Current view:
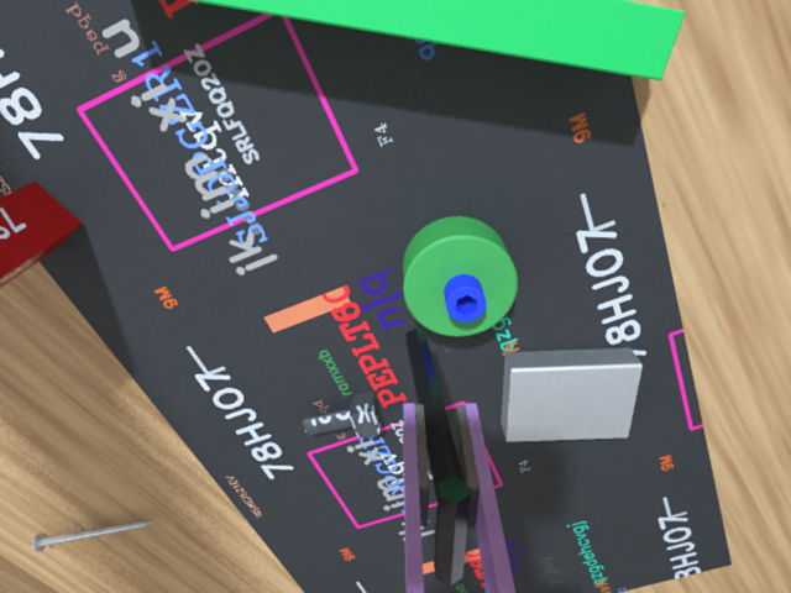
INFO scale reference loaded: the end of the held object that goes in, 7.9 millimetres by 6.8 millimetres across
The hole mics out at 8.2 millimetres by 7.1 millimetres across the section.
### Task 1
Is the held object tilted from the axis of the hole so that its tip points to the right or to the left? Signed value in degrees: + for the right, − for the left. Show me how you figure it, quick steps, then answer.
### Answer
Tip at [415, 336]
50 mm back along its center line: [437, 433]
If it were straight, that would be at [421, 433]
The difference has a component of 15.9 px to the right
At about 3.66 px/mm, that's 15.9 / 3.66 = 4.3 mm
Its back end leans asin(4.3 / 50) = 5° that way, so its tip points to the left
=> -5
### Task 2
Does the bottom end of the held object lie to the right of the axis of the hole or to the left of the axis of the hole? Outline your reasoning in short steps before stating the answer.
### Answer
Tip at [415, 336], hole at [466, 305]
Gap along the axis ≈ 1.4 mm
Pushed straight in, it lands at [415, 334]
Its miss has a component of 54.7 px to the left
Scale that way ≈ 2.85 px/mm
Offset = 54.7 / 2.85 = 19.2 mm
=> Left
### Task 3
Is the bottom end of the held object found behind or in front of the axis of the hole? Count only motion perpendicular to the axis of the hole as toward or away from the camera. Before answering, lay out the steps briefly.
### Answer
Tip at [415, 336], hole at [466, 305]
Gap along the axis ≈ 1.4 mm
Pushed straight in, it lands at [415, 334]
Its miss has a component of 21.7 px away from the viewer
Scale that way ≈ 2.44 px/mm
Offset = 21.7 / 2.44 = 8.9 mm
=> Behind
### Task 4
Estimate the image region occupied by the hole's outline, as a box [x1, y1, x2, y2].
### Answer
[455, 295, 477, 315]
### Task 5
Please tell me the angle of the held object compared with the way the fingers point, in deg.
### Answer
5
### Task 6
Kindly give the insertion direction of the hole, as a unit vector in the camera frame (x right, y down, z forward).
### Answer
[0.00, -0.47, 0.89]
